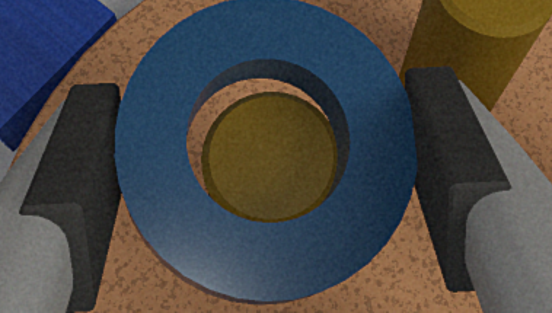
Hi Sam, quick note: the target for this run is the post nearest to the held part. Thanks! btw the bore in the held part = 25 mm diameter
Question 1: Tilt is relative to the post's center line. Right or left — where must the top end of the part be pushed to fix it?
It must be pushed to the left.
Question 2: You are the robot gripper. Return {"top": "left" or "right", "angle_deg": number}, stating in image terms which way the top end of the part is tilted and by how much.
{"top": "right", "angle_deg": 7}
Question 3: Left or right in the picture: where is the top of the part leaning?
Right
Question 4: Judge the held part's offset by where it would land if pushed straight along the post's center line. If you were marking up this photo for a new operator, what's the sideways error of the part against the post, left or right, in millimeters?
Left, 1.5 mm
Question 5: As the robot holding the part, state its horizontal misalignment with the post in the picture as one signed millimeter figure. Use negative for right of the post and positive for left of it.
+1.5 mm
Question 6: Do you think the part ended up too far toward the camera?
Yes
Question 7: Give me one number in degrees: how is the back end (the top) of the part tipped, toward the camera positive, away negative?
+5°
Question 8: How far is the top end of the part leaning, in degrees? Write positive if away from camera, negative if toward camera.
-5°
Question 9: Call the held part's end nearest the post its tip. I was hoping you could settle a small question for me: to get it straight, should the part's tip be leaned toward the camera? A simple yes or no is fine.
Yes
